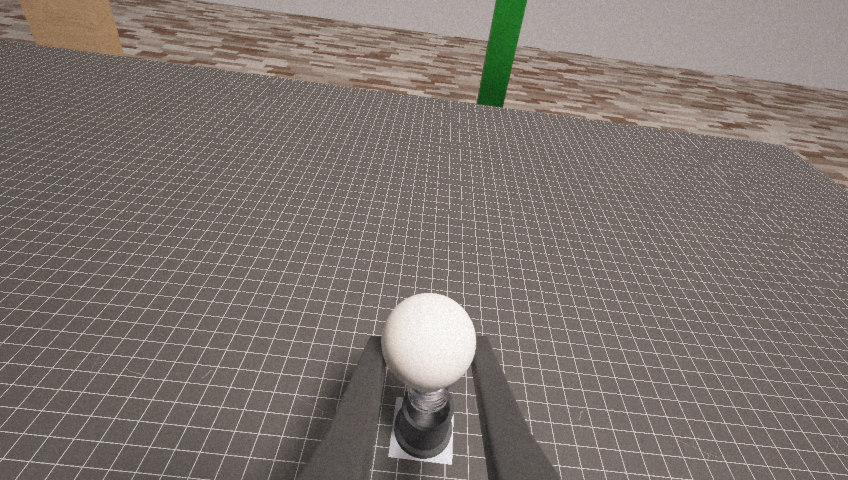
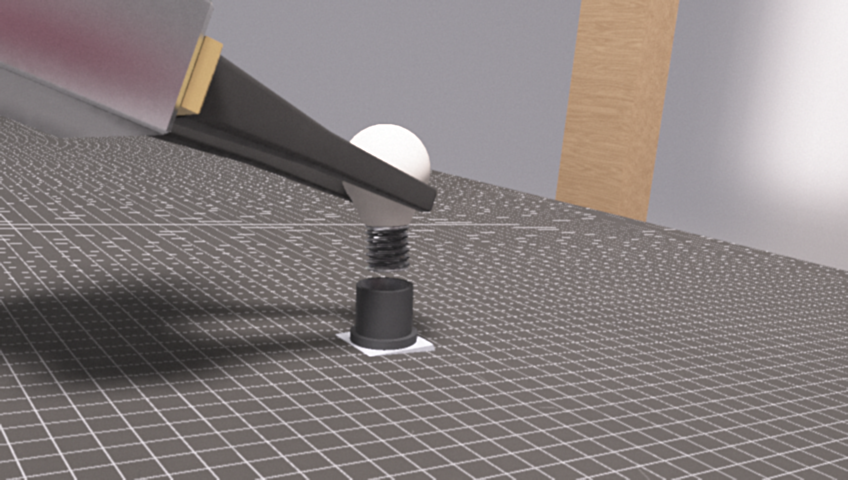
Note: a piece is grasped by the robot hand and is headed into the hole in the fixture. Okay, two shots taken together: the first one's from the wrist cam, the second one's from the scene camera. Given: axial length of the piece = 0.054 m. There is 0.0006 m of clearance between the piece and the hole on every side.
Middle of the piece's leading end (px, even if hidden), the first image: (428, 394)
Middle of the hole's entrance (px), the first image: (428, 405)
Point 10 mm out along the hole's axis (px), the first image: (431, 393)
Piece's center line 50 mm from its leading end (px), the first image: (428, 317)
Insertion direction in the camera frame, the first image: [-0.11, 0.74, 0.66]
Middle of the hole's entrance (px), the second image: (384, 284)
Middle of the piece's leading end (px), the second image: (388, 269)
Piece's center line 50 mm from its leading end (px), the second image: (384, 134)
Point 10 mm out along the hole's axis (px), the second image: (385, 258)
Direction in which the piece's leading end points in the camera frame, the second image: [0.02, 0.99, 0.12]
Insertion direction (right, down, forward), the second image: [-0.03, 0.98, 0.22]
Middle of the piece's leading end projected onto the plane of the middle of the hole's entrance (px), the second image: (388, 283)
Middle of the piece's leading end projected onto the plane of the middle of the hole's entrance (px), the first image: (427, 401)

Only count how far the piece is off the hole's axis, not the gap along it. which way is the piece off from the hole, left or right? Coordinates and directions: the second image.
right

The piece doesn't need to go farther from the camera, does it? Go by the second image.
No, it doesn't.

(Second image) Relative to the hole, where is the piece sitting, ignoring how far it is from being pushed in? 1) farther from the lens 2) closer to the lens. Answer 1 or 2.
1

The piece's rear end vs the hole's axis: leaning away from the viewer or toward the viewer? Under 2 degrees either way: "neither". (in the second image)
Away

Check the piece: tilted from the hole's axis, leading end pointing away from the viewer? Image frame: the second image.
No
